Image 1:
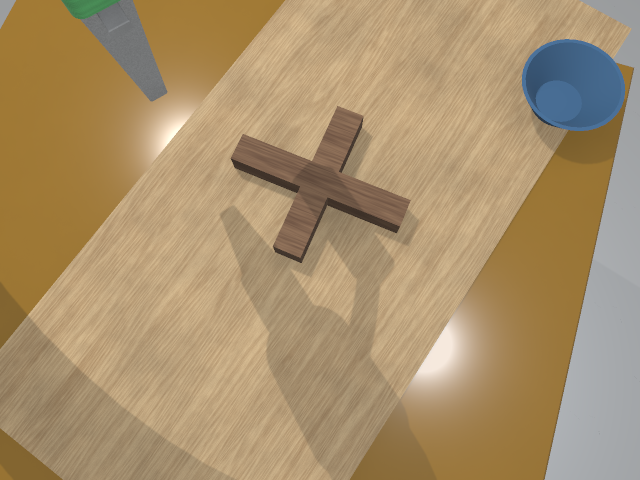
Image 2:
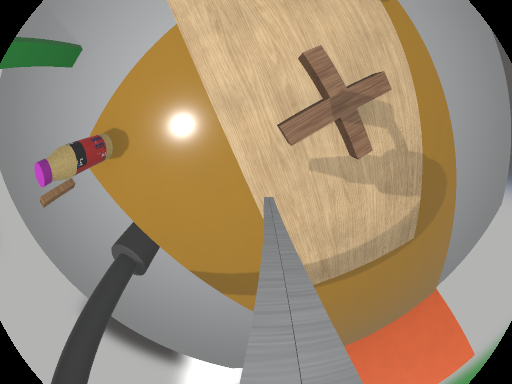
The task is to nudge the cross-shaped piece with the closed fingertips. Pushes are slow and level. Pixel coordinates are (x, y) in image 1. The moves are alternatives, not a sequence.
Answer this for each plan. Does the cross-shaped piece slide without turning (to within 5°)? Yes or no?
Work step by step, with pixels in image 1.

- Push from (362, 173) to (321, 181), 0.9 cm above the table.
Center of mass: (319, 183)
Looking along the push, its line passes 0.3 cm right of the center of mass.
That leaves almost no lever to turn it.
Answer: Yes

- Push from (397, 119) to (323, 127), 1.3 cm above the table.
Center of mass: (319, 183)
Looking along the push, its line passes 5.4 cm right of the center of mass.
Pushing on the right turns it counterclockwise.
Answer: No

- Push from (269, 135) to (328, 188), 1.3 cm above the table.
Center of mass: (319, 183)
Looking along the push, its line passes 0.1 cm left of the center of mass.
That leaves almost no lever to turn it.
Answer: Yes

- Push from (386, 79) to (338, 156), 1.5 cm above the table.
Center of mass: (319, 183)
Looking along the push, its line passes 0.2 cm left of the center of mass.
That leaves almost no lever to turn it.
Answer: Yes

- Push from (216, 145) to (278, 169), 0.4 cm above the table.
Center of mass: (319, 183)
The line of the push goes through the center of mass.
That leaves almost no lever to turn it.
Answer: Yes

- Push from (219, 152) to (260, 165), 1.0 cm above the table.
Center of mass: (319, 183)
The line of the push goes through the center of mass.
That leaves almost no lever to turn it.
Answer: Yes

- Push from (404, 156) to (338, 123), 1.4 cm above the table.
Center of mass: (319, 183)
Looking along the push, its line passes 5.9 cm right of the center of mass.
Pushing on the right turns it counterclockwise.
Answer: No

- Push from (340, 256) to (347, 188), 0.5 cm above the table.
Center of mass: (319, 183)
Looking along the push, its line passes 2.5 cm right of the center of mass.
Pushing on the right turns it counterclockwise.
Answer: No
